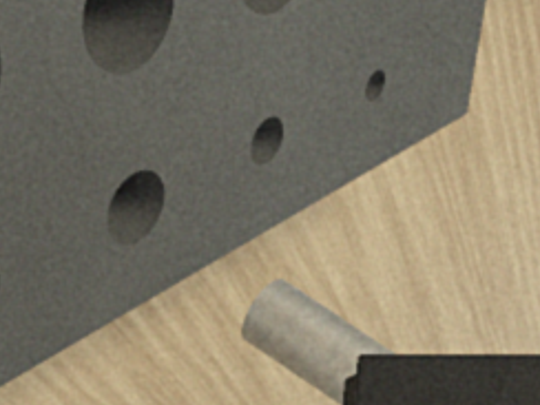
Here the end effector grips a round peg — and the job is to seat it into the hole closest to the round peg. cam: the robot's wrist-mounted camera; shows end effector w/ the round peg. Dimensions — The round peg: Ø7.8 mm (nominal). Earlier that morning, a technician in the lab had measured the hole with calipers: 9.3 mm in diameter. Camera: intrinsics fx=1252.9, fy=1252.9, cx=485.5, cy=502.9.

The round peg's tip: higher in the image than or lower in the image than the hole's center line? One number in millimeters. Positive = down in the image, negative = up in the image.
3
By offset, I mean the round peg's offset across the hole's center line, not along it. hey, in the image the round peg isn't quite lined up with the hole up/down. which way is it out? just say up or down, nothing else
down
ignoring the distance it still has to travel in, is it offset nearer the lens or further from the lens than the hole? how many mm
nearer the lens, 4 mm
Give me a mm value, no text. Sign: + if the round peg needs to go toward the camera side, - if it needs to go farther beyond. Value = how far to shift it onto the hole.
-4
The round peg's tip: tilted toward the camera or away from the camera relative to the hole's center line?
toward
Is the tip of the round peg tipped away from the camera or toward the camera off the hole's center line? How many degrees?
toward, 8°
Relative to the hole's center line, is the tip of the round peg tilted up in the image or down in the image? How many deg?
up, 5°
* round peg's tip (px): (264, 310)
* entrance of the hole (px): (136, 208)
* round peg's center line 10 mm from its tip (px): (339, 360)
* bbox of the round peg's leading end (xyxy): [241, 279, 287, 340]
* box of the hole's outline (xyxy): [106, 169, 164, 245]
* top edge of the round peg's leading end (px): (284, 279)
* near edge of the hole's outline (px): (113, 195)
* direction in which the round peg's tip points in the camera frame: [-0.82, -0.55, 0.15]
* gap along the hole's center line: 23 mm
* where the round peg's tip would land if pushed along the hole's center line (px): (104, 220)
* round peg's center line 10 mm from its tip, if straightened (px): (338, 351)
